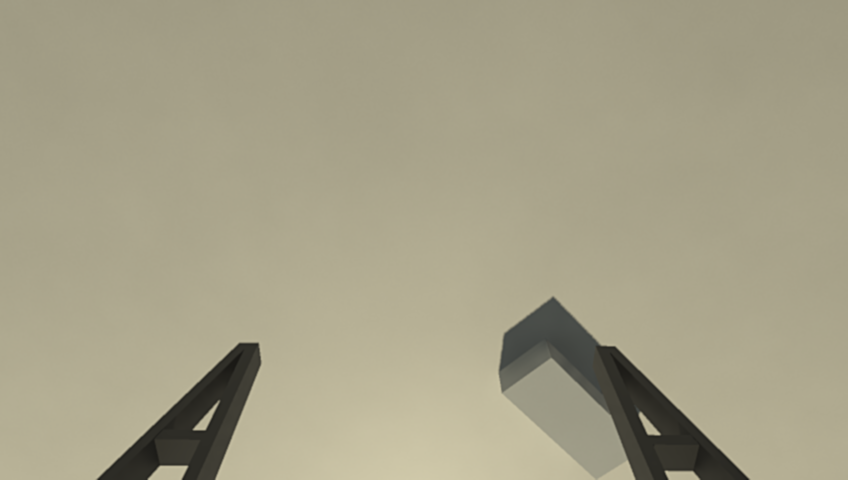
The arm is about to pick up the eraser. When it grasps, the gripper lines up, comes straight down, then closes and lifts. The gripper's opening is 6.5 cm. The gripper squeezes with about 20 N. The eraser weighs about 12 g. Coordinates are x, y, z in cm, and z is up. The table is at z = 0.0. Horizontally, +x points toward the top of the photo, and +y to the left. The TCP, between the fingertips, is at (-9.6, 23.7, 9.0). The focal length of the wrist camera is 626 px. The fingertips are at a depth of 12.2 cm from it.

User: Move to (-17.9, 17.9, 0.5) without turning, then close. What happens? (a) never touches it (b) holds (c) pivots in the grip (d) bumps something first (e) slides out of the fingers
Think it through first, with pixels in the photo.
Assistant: Open fingertips: (495, 407) and (670, 409)
Their height above the table: 0.5 cm
Way in: clear.
The fingers overlap it by 0.7 cm from their tips.
Width at the pads: 3.3 cm
Once gripped, the pads press on it about 20° from head-on.
Weight: about 12 g
Center of mass: (571, 410), 0.0 cm horizontally from the middle of where it's gripped
The pads can hold that.
Answer: b

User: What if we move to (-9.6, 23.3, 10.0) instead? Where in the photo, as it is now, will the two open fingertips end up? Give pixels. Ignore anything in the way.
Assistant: (272, 384) and (631, 387)

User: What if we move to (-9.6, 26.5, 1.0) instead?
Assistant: (235, 203) and (443, 204)

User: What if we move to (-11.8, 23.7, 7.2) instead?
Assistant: (290, 387) and (564, 390)

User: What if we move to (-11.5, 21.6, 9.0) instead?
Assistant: (373, 429) and (687, 432)

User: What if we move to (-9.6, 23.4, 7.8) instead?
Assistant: (290, 318) and (595, 321)

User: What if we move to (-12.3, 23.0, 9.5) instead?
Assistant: (304, 475) and (619, 478)
